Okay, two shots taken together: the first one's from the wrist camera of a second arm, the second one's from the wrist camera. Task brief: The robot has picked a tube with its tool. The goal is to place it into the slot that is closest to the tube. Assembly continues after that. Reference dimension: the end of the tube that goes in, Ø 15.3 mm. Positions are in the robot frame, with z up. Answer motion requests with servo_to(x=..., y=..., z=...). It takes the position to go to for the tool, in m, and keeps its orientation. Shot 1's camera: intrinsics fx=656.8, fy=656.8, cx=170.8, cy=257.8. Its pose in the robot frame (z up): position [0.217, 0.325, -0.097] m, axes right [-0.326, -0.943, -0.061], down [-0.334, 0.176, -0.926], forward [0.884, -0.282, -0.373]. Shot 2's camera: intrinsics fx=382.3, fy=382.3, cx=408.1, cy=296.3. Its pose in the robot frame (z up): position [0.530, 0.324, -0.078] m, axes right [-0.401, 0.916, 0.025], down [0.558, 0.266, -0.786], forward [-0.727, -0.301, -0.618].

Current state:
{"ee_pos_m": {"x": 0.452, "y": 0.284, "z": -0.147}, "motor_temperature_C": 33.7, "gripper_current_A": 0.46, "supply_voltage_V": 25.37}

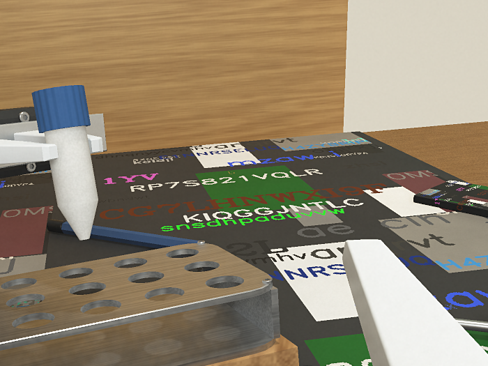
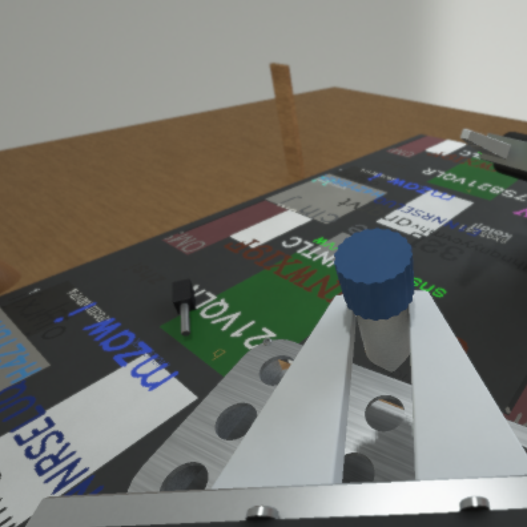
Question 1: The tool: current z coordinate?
-0.147 m
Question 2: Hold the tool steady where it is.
servo_to(x=0.452, y=0.284, z=-0.147)
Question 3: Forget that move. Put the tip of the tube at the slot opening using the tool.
servo_to(x=0.452, y=0.281, z=-0.176)
